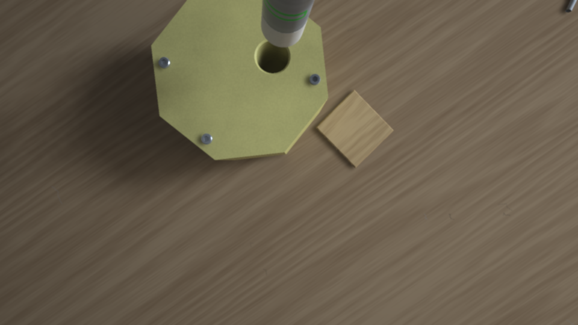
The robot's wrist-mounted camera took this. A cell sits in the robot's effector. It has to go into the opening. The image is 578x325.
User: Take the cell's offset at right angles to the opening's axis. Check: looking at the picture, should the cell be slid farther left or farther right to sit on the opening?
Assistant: Farther left
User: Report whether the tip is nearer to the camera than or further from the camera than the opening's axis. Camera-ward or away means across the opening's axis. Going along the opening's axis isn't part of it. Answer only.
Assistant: nearer
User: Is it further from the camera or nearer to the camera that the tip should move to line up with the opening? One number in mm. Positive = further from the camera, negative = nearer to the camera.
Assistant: +2.9
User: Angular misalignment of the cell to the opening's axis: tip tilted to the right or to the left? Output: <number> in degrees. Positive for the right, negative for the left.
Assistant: -8
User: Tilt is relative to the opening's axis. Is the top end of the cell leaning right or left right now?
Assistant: Right
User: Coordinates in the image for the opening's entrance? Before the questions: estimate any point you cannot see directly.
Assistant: [272, 56]
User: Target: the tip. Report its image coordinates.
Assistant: [282, 26]
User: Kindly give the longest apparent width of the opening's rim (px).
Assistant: 33 px
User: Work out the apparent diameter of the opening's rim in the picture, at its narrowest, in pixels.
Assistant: 32 px
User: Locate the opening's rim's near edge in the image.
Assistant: [274, 72]
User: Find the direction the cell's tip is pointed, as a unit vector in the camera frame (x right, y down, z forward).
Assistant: [-0.14, 0.02, 0.99]
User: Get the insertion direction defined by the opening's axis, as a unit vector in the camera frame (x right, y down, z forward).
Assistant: [-0.01, -0.02, 1.00]
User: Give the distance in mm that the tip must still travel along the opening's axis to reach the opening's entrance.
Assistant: 34.6 mm
